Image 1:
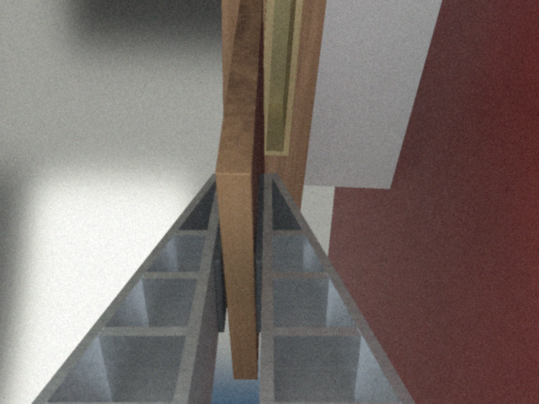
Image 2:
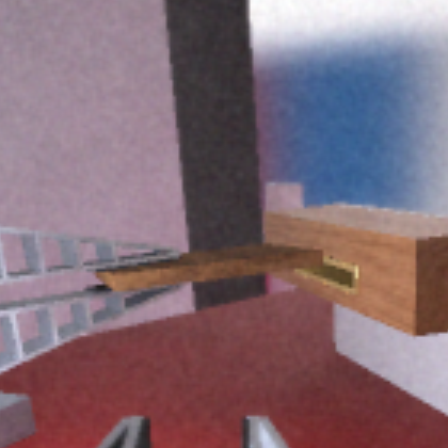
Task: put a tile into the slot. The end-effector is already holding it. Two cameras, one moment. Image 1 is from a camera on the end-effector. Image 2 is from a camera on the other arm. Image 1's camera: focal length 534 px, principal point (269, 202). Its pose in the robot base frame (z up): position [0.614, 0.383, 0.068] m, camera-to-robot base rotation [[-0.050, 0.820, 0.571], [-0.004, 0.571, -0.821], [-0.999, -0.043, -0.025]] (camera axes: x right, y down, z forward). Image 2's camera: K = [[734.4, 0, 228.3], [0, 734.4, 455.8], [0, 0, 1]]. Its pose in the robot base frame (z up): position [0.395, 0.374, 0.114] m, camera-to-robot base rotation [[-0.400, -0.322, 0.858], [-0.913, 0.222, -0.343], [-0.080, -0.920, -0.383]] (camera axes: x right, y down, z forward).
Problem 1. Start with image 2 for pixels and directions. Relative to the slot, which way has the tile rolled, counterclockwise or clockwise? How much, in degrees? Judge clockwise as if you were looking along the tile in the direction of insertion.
Counterclockwise, 3°
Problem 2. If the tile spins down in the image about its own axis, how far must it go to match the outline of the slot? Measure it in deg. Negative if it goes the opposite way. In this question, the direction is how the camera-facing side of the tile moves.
3
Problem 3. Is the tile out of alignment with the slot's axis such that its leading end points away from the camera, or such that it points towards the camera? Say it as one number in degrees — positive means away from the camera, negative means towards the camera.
1
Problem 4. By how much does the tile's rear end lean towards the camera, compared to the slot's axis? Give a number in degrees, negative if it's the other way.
1
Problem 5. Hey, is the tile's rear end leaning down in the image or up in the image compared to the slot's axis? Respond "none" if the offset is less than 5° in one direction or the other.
none
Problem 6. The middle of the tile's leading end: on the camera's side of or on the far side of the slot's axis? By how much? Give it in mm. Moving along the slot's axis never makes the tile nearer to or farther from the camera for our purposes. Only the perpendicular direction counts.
Camera's side, 0.5 mm
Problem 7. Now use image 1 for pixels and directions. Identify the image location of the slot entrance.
(280, 72)
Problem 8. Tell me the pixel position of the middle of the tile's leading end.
(254, 93)
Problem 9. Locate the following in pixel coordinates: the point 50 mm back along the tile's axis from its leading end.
(247, 195)
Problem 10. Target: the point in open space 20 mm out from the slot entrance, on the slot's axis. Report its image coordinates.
(280, 105)
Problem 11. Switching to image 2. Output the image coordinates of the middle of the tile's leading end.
(293, 253)
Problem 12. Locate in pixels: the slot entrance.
(322, 270)
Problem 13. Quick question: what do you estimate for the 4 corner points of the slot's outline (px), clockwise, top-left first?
(295, 254), (353, 272), (354, 289), (296, 268)
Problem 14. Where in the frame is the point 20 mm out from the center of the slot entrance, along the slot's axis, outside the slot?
(279, 275)
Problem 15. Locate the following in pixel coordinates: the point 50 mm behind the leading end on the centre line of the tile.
(181, 266)
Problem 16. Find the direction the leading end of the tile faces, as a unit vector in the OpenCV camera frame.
[0.96, -0.17, 0.23]
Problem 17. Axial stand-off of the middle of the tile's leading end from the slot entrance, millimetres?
12.8 mm
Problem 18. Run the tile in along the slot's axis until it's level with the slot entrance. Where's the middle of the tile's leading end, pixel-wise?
(320, 250)
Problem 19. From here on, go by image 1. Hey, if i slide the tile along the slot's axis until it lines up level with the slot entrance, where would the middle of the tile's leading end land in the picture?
(255, 73)
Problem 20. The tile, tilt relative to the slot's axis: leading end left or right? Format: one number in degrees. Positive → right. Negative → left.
0
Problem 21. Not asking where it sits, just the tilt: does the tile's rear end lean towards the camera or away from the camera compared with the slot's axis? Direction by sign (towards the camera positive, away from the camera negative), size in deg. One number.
1
